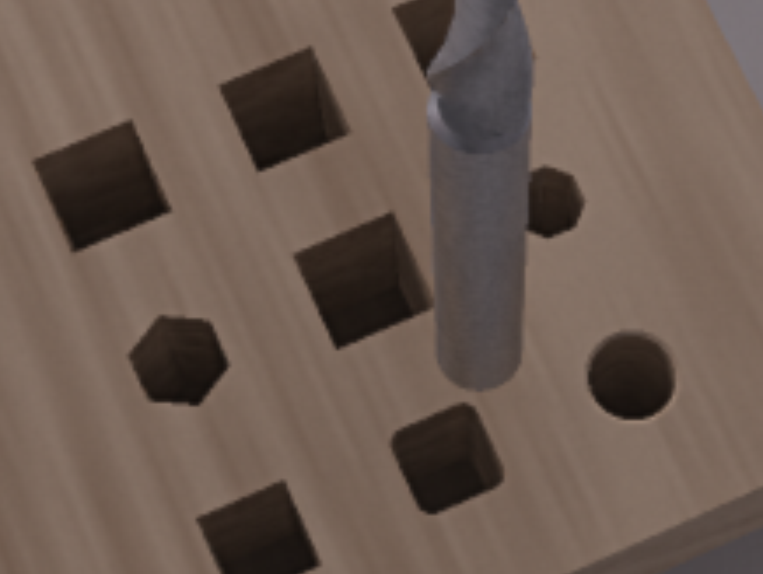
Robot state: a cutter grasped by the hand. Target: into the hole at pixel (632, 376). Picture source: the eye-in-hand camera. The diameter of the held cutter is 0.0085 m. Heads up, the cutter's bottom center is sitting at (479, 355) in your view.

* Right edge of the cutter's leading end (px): (513, 360)
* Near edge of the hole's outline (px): (626, 419)
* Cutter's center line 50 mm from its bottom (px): (479, 76)
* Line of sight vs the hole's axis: 16°
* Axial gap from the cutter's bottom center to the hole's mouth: 15.8 mm
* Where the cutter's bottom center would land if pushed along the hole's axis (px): (478, 397)

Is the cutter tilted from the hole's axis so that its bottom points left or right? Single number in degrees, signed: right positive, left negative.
2

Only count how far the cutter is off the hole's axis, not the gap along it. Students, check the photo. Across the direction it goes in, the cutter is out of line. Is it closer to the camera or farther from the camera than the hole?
Closer

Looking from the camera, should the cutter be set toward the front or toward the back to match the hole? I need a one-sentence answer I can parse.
It should be set toward the back.

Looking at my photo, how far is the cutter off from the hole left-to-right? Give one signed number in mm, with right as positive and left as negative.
-15.7 mm

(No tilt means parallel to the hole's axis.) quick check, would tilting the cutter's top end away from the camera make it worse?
yes

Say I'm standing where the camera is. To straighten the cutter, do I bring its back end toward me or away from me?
Toward
